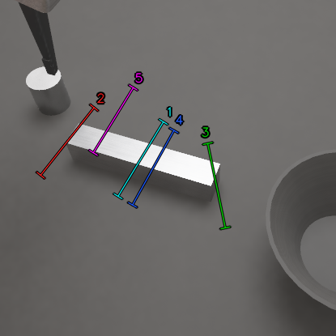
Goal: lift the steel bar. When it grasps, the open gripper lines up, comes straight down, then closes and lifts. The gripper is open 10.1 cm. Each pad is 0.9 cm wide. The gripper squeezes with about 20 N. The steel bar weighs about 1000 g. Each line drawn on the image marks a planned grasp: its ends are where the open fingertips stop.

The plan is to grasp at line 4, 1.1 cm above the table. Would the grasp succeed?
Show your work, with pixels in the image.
Open fingertips: (132, 204) and (173, 130)
Way in: clear.
The fingers overlap it by 1.9 cm from their tips.
Width at the pads: 2.7 cm
Once gripped, the pads press on it head-on.
Weight: about 1000 g
Center of mass: (143, 161), 1.1 cm horizontally from the middle of where it's gripped
The pads can hold that.
Answer: Yes
